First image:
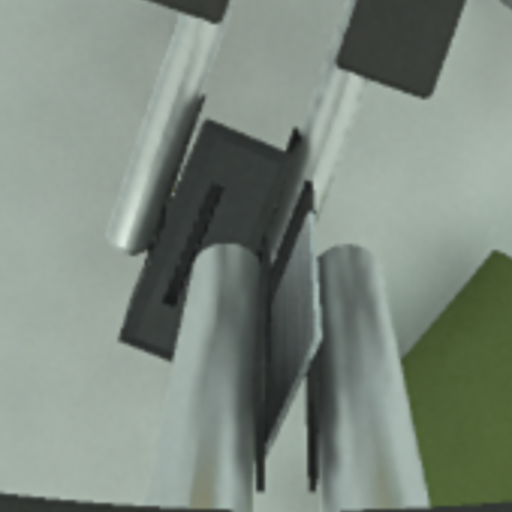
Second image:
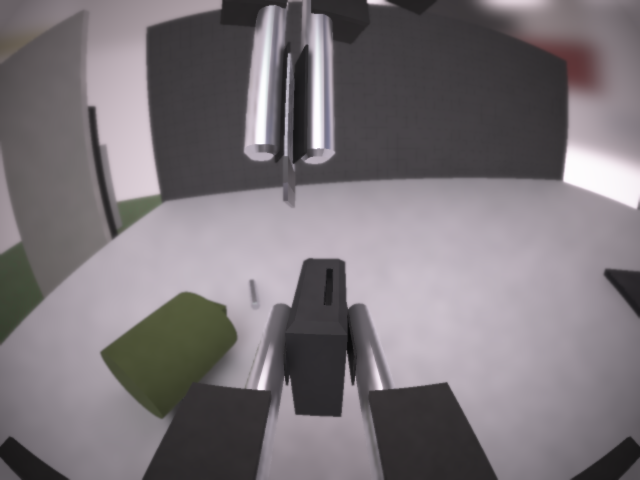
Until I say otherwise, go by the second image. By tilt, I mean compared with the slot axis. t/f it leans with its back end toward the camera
false
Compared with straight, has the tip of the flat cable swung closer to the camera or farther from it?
closer
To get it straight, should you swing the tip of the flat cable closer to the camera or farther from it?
farther
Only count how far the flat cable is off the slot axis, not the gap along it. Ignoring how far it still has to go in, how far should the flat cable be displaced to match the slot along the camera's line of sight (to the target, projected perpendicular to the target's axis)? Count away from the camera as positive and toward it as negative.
+7.2 mm
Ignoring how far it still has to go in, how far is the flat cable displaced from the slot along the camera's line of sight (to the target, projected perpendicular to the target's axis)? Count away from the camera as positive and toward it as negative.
-7.2 mm
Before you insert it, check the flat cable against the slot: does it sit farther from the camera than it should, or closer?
Closer
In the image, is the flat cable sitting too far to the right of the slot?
No
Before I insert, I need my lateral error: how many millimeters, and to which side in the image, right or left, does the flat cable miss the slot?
10.5 mm, left
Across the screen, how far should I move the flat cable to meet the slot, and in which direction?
10.5 mm to the right
